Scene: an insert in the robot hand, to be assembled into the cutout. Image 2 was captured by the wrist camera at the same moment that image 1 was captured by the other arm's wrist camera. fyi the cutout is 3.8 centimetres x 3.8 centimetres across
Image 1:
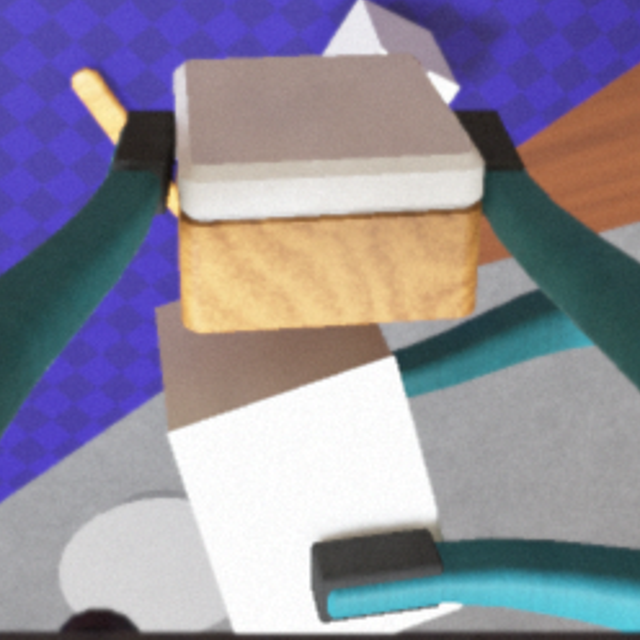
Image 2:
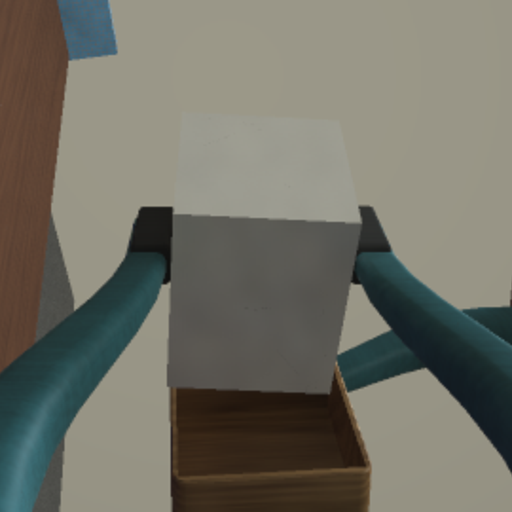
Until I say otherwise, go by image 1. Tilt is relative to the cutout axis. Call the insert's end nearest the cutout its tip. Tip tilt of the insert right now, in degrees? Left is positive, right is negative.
+15°

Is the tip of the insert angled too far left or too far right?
Too far left

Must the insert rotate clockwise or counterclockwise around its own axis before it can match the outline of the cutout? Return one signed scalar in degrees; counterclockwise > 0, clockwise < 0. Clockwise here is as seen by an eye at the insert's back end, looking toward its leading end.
4

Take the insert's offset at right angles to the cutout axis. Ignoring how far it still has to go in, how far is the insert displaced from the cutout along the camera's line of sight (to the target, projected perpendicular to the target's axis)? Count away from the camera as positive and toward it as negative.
+1.9 mm

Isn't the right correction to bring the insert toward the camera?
Yes
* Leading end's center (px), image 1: [264, 330]
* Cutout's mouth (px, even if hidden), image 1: [312, 247]
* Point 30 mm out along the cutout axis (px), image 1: [310, 413]
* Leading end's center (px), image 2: [246, 327]
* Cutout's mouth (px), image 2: [261, 409]
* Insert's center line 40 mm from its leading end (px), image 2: [261, 186]
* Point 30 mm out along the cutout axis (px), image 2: [263, 288]
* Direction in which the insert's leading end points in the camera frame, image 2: [-0.06, 0.87, 0.49]
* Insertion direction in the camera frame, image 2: [0.00, 0.97, 0.26]
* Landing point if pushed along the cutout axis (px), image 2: [246, 389]
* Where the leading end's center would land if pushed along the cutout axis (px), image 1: [264, 239]

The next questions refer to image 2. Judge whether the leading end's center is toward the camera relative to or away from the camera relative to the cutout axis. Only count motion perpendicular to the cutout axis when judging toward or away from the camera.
Away

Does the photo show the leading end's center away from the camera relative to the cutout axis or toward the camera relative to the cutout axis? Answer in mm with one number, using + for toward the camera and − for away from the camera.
-6.9
